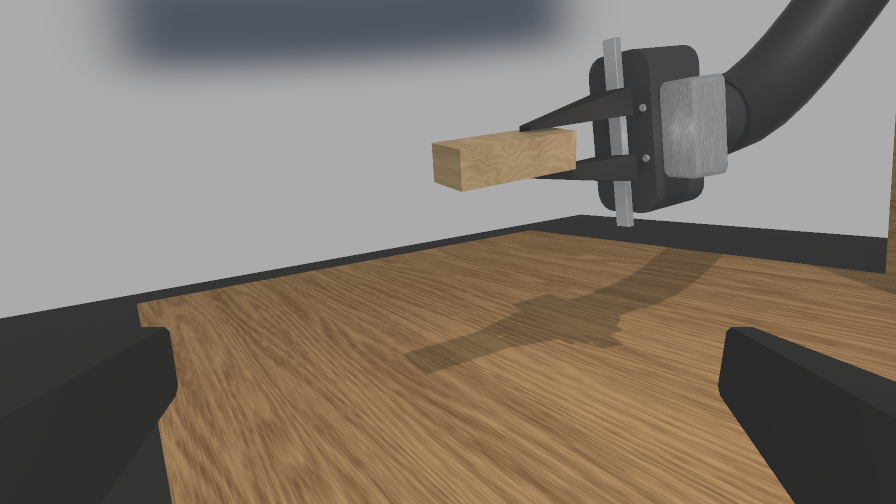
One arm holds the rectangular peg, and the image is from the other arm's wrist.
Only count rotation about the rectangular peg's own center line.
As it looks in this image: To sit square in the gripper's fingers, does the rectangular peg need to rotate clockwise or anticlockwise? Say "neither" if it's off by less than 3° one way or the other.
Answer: anticlockwise
